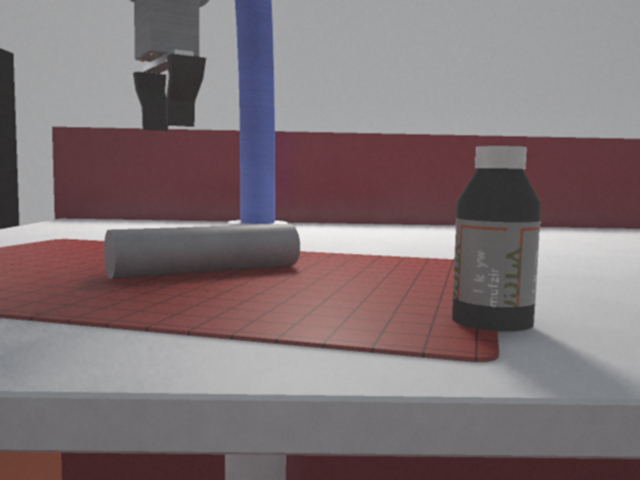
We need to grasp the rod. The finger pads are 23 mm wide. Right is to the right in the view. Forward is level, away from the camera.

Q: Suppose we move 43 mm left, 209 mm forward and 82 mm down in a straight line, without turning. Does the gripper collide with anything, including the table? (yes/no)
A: no
